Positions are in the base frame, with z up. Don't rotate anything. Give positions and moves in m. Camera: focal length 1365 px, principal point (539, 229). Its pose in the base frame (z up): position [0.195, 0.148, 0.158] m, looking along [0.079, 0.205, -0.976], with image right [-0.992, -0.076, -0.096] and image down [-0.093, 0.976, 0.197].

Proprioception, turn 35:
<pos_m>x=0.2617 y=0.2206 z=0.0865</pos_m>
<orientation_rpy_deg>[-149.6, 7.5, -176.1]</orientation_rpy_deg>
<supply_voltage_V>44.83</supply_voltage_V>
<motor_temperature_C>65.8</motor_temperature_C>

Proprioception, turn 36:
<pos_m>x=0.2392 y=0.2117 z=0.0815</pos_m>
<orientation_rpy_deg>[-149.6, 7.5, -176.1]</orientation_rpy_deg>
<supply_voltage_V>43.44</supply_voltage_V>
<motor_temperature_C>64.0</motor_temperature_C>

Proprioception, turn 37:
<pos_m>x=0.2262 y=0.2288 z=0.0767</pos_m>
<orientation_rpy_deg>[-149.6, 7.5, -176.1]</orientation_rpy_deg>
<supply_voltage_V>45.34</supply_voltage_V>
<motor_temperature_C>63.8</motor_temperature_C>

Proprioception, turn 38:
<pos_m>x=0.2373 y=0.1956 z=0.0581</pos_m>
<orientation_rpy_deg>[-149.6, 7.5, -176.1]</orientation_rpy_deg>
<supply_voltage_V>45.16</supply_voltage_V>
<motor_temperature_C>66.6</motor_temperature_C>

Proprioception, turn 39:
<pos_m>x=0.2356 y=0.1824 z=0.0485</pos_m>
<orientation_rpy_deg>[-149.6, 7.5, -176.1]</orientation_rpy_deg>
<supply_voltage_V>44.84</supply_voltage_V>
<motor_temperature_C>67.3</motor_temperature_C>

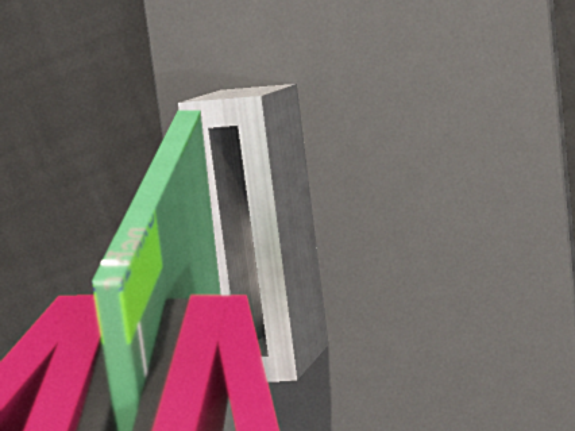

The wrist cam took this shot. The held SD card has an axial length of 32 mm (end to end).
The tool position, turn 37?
x=0.2262 y=0.2288 z=0.0767
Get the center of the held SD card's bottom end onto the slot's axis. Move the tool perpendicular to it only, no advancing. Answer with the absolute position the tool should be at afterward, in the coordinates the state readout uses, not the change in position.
x=0.2349 y=0.1868 z=0.0485
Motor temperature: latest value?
67.3 C
